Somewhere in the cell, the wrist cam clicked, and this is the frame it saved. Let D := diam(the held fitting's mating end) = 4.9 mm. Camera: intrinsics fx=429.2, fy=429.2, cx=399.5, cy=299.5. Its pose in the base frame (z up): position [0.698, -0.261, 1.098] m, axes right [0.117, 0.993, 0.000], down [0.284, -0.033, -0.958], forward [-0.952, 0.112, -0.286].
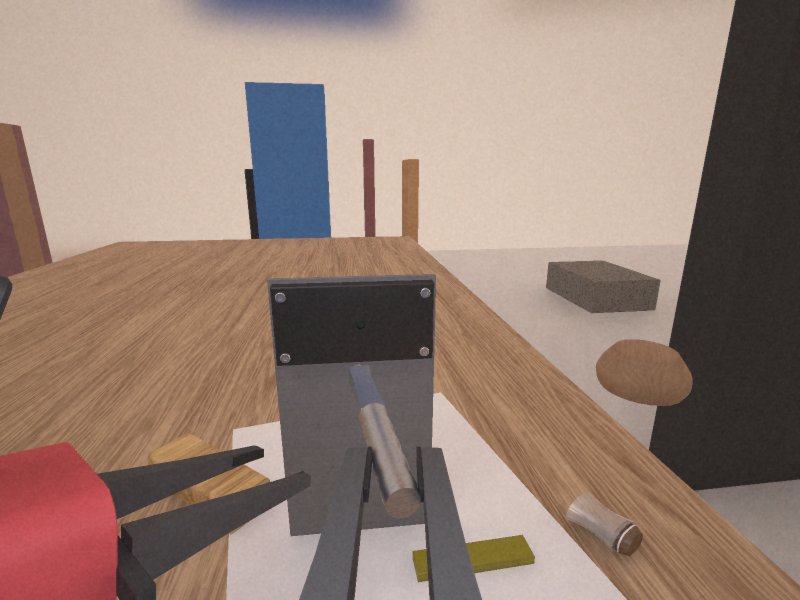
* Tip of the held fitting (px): [357, 369]
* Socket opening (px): [360, 325]
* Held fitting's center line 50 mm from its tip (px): [379, 432]
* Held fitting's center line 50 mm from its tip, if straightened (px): [360, 434]
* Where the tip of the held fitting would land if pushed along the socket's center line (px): [354, 322]
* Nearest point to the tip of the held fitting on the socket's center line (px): [364, 372]

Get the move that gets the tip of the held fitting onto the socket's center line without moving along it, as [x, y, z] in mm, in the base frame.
[0.0, 3.2, -1.8]

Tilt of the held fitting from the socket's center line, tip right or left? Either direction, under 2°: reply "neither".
Left

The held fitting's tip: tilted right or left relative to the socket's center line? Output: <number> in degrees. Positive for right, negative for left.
-7.1

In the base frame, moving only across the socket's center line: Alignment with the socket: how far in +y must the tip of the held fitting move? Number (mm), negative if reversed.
3.2

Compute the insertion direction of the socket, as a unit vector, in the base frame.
[-1.00, 0.00, 0.00]
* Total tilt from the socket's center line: 7.1°
